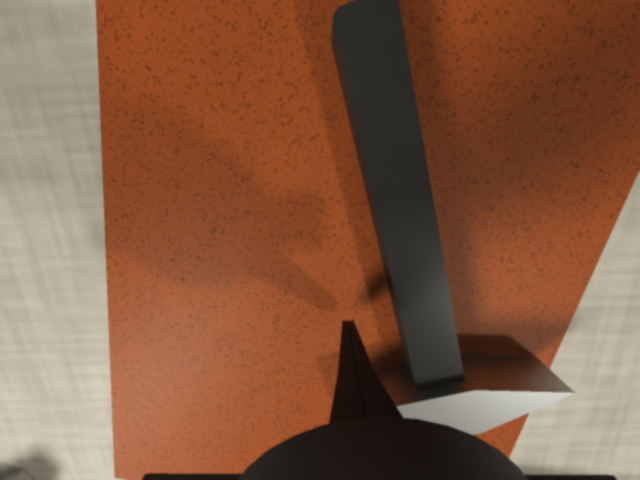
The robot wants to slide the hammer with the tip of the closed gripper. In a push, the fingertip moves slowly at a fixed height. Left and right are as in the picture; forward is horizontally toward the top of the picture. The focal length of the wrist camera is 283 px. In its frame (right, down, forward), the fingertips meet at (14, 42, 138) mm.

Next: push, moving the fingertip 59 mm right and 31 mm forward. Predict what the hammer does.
It slides, and turns clockwise by about 35° (seen from above).

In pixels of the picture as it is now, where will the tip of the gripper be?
(479, 267)

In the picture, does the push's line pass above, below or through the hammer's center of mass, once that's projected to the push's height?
Above it
